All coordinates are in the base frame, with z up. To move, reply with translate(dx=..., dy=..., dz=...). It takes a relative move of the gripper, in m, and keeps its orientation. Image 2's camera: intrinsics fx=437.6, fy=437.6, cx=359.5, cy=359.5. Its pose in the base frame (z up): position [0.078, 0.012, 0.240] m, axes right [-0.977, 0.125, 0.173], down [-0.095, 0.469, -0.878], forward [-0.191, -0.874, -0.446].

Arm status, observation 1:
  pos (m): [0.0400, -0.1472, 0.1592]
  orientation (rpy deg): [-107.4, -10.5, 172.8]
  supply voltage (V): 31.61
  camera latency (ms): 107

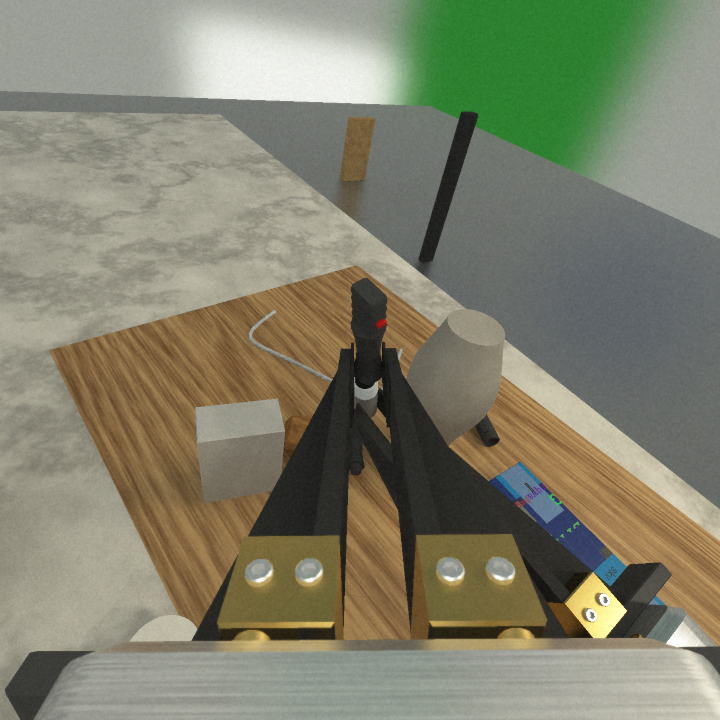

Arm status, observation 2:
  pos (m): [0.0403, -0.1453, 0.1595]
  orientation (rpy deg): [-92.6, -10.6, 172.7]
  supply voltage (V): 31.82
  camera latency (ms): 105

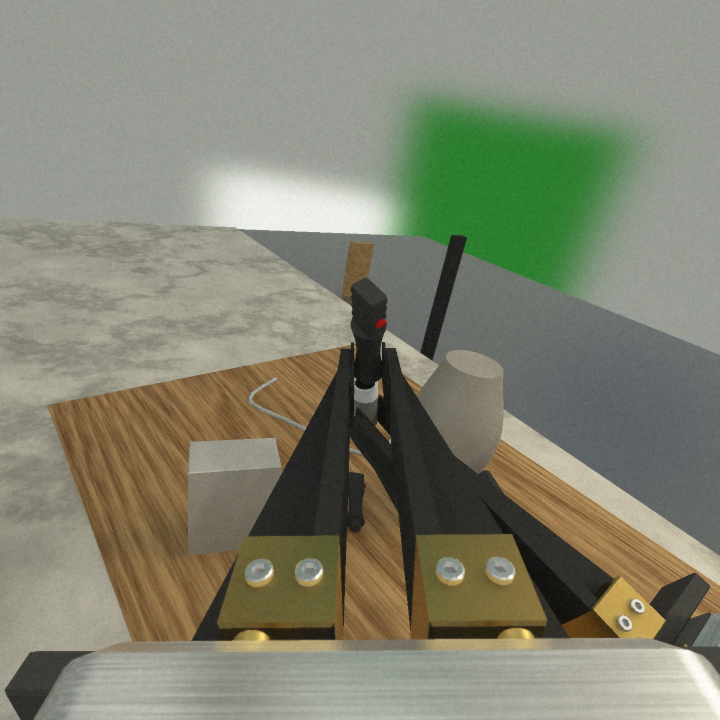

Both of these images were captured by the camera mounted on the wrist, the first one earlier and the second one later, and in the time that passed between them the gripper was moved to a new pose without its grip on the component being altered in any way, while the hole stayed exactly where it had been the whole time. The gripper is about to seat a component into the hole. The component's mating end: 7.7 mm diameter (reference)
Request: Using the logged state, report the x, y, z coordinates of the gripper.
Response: [0.0403, -0.1453, 0.1595]
